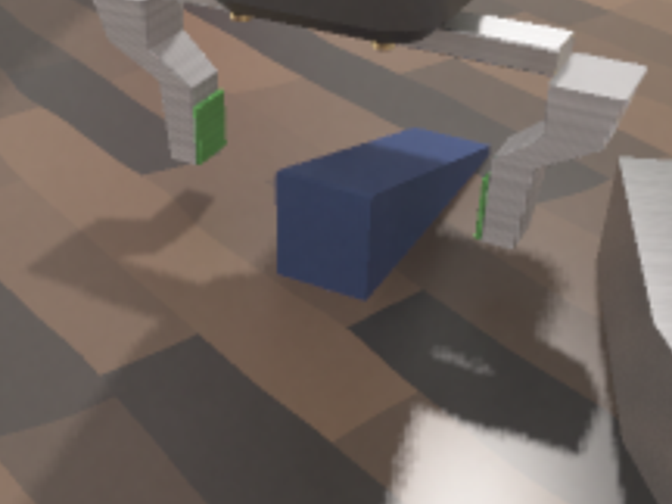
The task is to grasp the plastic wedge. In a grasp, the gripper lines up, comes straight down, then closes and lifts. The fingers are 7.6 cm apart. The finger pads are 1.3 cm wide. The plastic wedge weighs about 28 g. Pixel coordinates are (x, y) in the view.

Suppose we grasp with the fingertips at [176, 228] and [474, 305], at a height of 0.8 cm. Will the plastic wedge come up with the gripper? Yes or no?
Yes
